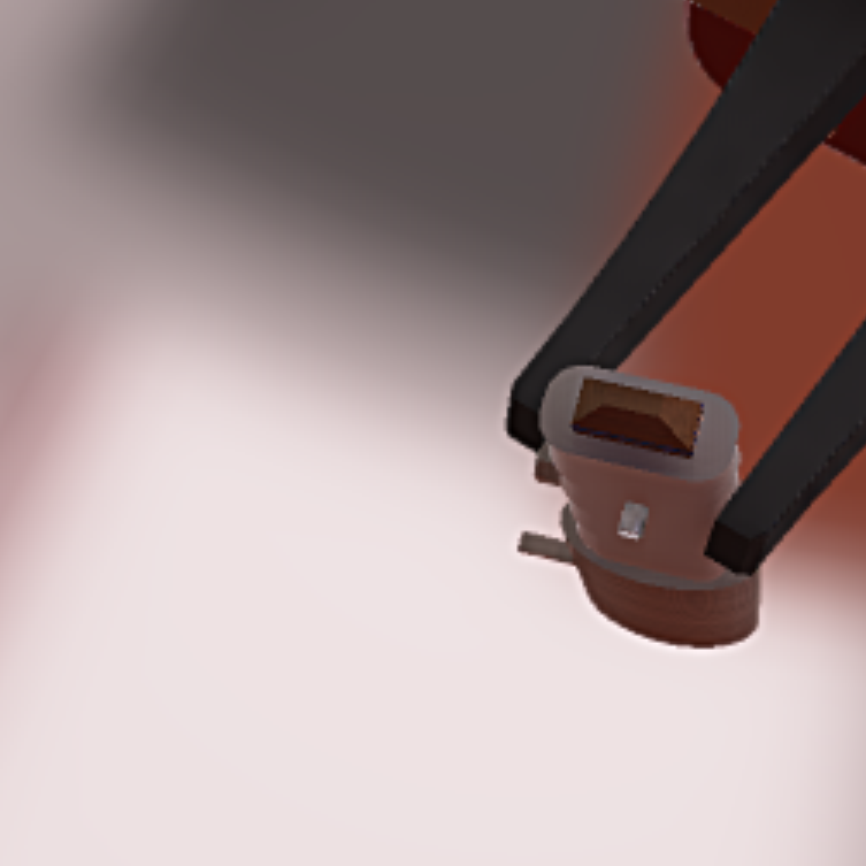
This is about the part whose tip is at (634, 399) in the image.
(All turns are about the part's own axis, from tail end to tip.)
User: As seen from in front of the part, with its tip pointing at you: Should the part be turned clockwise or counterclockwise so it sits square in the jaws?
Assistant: Clockwise
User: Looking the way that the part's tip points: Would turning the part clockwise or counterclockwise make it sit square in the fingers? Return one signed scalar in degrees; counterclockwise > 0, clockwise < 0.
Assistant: 18
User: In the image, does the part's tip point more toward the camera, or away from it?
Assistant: Toward
